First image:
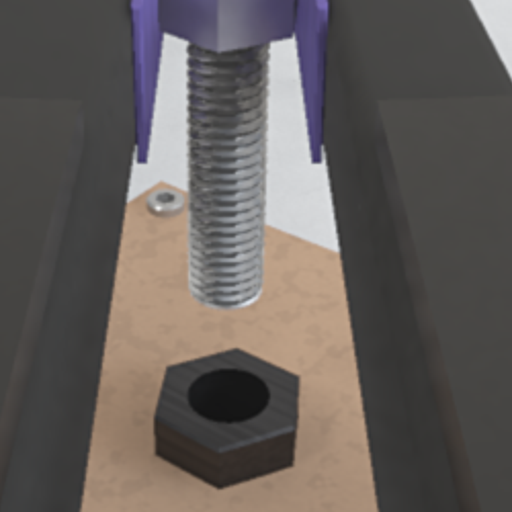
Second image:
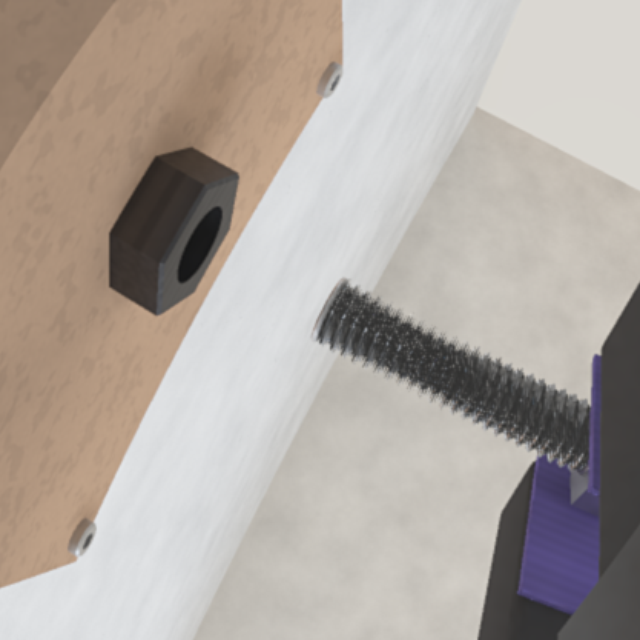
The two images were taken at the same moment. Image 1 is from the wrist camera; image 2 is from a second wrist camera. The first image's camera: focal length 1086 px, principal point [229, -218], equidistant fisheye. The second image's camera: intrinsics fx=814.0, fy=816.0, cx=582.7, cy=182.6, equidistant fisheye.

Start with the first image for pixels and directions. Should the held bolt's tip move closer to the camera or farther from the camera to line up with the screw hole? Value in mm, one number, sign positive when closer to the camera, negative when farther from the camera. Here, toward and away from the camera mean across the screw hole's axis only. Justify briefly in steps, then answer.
The first image: tip at [225, 289], screw hole at [228, 395]
The second image: tip at [327, 308], screw hole at [200, 245]
Let g be the gap along the axis, d the offset away from the first image's camera, and s the offset to the right in the first image
s ≈ -0.3 mm
In the first image it looks 11.5 mm out along the axis: 0.72 g + 0.7 d = 11.5
In the second image it looks 14.9 mm out along the axis: 0.96 g + 0.25 d + 0.14 s = 14.9
Solving: g = 15.4 mm, d = 0.6 mm
Answer: 0.6
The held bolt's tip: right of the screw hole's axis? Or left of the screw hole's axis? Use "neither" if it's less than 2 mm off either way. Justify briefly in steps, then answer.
Tip at [225, 289], screw hole at [228, 395]
Gap along the axis ≈ 15.4 mm
Pushed straight in, it lands at [225, 390]
Its miss has a component of 2.9 px left
Scale that way ≈ 8.94 px/mm
Offset = 2.9 / 8.94 = 0.3 mm
Answer: neither
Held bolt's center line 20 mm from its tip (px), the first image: [227, 130]
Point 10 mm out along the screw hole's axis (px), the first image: [228, 330]
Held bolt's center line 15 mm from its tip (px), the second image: [453, 374]
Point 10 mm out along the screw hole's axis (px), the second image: [279, 289]
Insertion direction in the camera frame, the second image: [-0.89, -0.46, -0.09]
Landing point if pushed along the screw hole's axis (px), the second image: [204, 240]
